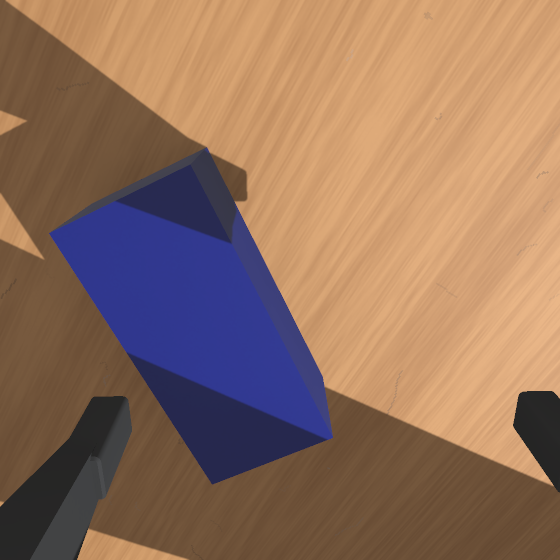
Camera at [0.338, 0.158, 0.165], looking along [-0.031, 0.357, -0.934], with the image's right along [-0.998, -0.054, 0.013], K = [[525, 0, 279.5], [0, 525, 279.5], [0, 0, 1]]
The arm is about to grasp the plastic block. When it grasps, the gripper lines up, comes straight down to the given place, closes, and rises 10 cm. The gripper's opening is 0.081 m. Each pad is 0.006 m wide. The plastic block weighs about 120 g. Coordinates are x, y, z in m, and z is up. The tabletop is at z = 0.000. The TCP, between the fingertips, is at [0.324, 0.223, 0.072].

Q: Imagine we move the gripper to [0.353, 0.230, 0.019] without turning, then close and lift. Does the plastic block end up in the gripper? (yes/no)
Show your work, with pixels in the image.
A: Open fingertips: [80, 326] and [343, 323]
Their height above the table: 0.019 m
Way in: clear.
The fingers overlap it by 0.016 m from their tips.
Width at the pads: 0.048 m
Once gripped, the pads press on it about 25° from head-on.
Weight: about 120 g
Center of mass: [209, 317], 0.002 m horizontally from the middle of where it's gripped
The pads can hold that.
Answer: yes

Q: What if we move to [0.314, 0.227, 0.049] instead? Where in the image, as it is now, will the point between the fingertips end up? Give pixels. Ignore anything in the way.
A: [352, 373]
